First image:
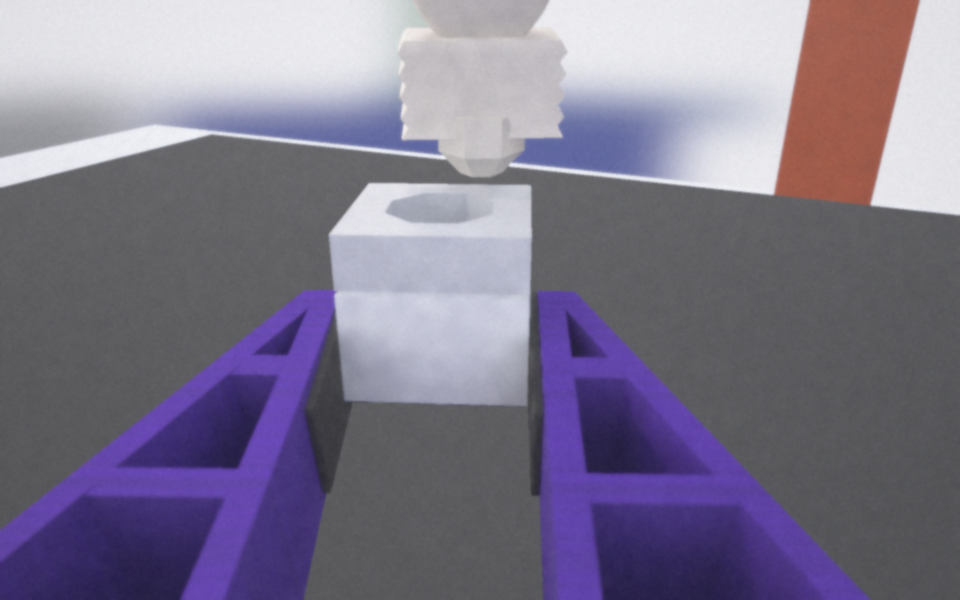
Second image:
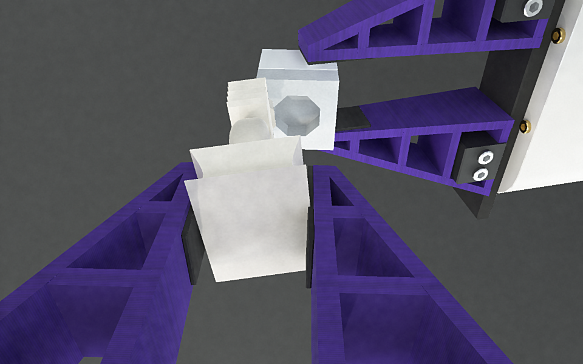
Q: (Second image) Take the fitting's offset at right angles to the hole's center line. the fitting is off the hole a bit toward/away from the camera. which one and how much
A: toward, 3.1 mm
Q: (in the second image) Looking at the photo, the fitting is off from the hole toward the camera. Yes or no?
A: Yes
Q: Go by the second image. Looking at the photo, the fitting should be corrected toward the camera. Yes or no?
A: No
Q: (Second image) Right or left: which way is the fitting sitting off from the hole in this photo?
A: left
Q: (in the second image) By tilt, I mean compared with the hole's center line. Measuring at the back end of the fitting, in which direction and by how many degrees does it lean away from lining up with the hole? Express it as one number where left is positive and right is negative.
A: -6°
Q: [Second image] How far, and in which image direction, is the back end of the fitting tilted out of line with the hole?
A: 6° to the right
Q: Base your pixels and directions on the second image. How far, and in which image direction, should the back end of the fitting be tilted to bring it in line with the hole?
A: 6° to the left
